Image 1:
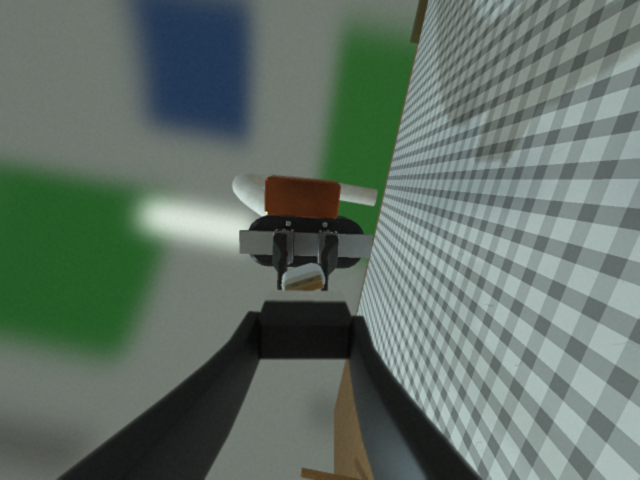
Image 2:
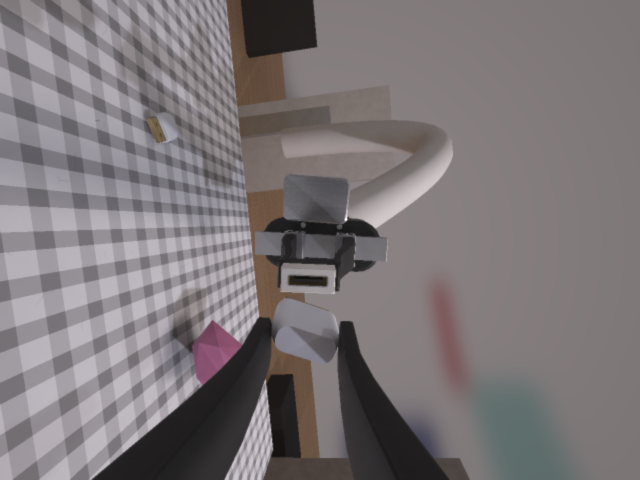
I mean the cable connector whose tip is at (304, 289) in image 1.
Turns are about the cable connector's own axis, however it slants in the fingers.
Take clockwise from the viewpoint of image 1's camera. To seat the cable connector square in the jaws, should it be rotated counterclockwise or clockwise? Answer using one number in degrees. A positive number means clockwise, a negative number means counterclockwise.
18

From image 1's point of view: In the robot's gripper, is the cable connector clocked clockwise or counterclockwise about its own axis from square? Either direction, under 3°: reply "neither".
Counterclockwise

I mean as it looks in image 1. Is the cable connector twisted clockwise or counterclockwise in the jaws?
Counterclockwise

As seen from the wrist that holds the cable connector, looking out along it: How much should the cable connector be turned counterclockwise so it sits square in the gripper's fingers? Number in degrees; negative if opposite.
18
